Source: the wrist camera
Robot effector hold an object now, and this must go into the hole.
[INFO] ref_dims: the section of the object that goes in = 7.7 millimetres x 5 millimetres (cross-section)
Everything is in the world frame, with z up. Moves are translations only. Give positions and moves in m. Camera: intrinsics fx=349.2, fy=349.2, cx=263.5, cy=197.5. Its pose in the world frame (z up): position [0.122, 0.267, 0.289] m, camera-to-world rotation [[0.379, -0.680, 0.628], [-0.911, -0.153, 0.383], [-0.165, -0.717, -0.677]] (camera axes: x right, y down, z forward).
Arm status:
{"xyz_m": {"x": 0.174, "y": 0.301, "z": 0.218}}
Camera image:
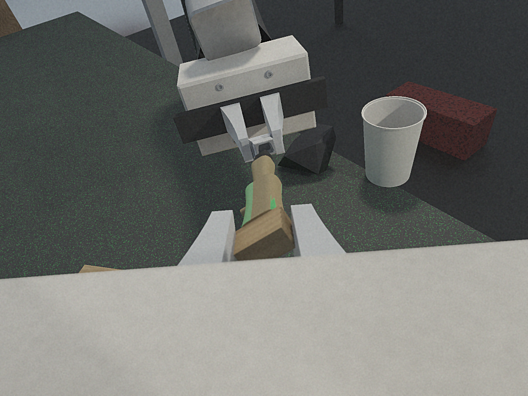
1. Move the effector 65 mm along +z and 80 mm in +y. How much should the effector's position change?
{"x": 0.000, "y": 0.080, "z": 0.065}
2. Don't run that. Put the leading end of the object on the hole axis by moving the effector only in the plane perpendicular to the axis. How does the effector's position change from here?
{"x": 0.002, "y": -0.004, "z": 0.000}
